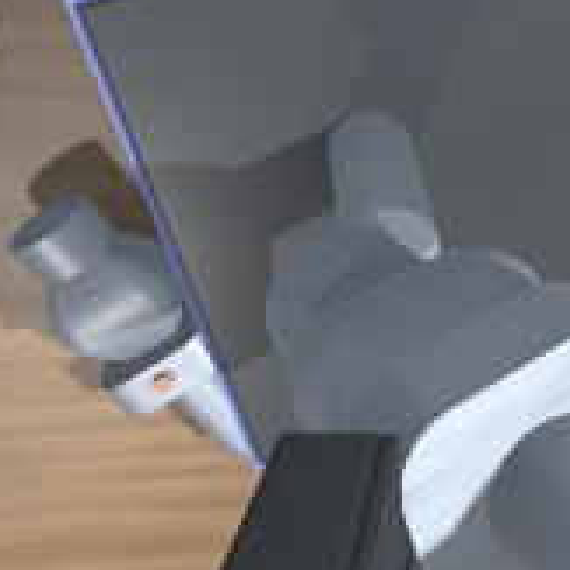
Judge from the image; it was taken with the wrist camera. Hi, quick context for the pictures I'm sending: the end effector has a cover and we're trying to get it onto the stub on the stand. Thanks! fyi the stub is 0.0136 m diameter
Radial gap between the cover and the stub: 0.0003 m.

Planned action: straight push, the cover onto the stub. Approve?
Not yet. Tilt the cover's rear end 20 deg left and 4 deg farther from the camera, pivoting on its leading end. Shift the cover 7.9 mm right and 0.8 mm closer to the camera. Then slide it straight on.
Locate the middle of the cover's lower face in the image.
x=340, y=297
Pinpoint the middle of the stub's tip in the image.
x=392, y=250
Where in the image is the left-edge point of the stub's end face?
x=343, y=259
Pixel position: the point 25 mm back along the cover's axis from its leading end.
x=424, y=370
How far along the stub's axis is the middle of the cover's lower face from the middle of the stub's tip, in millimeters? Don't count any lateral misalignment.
8.7 mm
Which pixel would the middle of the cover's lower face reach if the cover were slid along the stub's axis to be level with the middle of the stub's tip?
x=336, y=266
